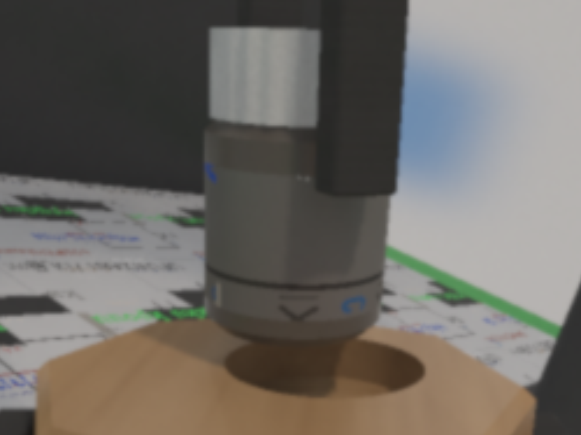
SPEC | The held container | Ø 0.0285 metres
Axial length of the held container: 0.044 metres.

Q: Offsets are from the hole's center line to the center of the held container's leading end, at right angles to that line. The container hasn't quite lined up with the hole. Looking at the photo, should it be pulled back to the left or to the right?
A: It should be pulled back to the right.
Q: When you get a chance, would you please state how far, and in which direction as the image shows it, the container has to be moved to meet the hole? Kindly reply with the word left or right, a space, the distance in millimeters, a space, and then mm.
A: right 5.4 mm
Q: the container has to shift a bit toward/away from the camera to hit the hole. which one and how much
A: toward, 5.1 mm
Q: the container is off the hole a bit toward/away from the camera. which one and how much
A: away, 5.1 mm
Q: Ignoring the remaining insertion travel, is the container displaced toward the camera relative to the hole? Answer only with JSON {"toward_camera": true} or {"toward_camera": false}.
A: {"toward_camera": false}
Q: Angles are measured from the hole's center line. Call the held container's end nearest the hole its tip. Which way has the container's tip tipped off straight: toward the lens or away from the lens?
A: Away from the lens, by 3°.
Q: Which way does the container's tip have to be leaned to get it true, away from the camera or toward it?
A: Toward
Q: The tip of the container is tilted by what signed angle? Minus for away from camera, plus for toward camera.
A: -3°
